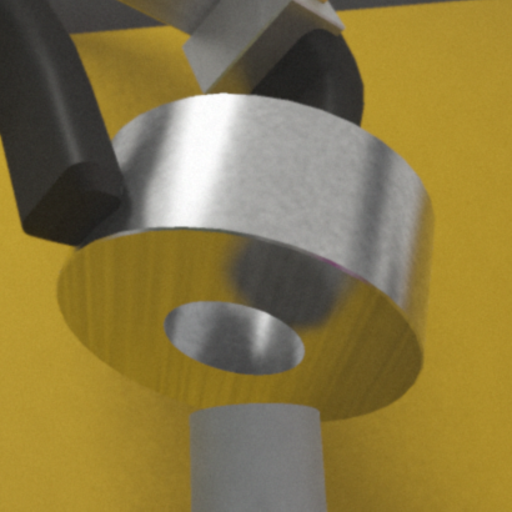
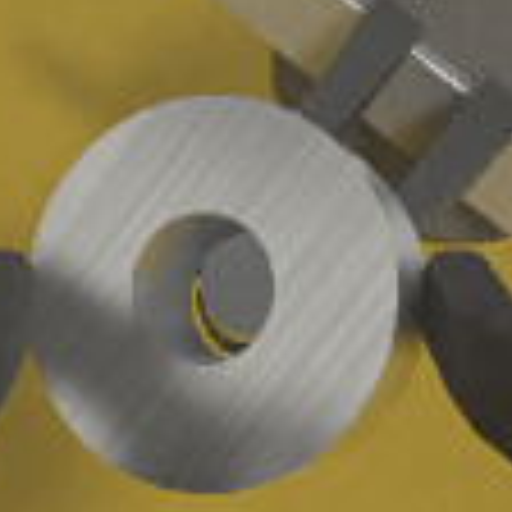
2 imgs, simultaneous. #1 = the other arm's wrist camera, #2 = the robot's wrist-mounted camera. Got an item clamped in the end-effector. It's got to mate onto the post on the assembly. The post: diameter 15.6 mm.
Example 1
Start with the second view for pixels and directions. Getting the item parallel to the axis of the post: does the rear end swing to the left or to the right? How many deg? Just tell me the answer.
20° right
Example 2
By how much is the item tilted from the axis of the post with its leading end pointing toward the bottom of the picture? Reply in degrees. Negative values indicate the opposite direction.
0
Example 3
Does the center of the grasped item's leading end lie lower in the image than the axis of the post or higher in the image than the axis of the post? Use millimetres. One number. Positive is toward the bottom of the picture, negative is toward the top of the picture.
+3.1
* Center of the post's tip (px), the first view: (254, 415)
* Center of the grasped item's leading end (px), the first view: (233, 340)
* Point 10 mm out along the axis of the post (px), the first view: (250, 333)
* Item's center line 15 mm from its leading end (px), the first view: (254, 244)
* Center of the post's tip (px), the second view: (253, 281)
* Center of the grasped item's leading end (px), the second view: (254, 298)
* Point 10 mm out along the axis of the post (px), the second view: (255, 275)
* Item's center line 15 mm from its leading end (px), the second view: (216, 291)
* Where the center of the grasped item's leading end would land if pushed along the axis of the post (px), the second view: (253, 303)
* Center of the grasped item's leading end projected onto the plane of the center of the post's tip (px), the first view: (236, 418)
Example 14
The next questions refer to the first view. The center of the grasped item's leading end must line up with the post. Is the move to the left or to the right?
Right
